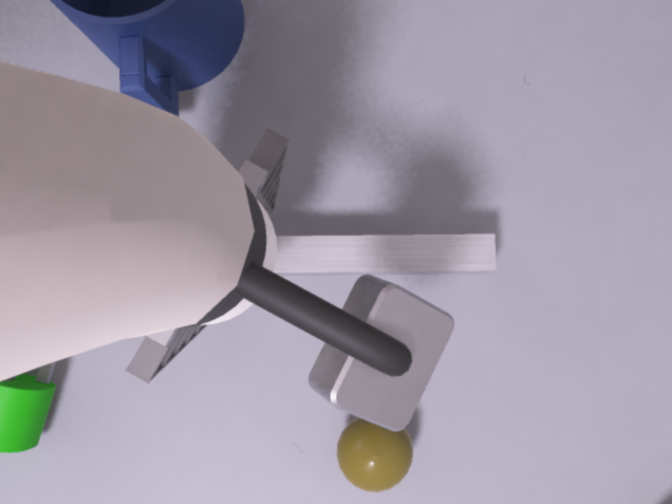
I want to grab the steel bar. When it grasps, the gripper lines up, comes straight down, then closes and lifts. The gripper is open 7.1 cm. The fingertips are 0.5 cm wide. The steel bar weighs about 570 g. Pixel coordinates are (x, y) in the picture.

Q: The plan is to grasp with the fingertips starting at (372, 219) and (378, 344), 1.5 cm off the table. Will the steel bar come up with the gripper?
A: Yes
